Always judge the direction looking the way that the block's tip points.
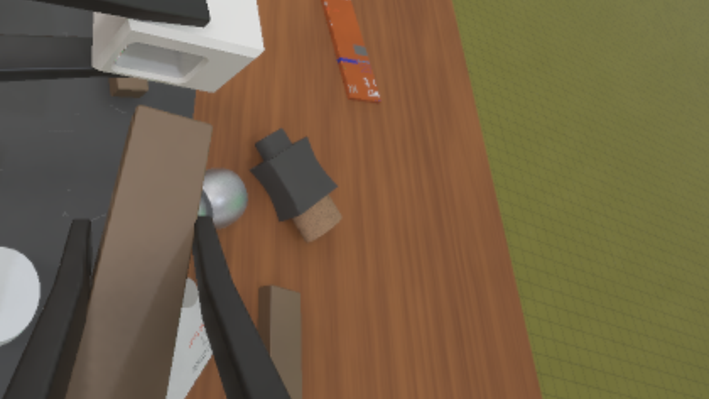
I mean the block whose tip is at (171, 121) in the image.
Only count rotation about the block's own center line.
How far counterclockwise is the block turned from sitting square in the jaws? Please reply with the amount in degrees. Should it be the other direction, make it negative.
-10
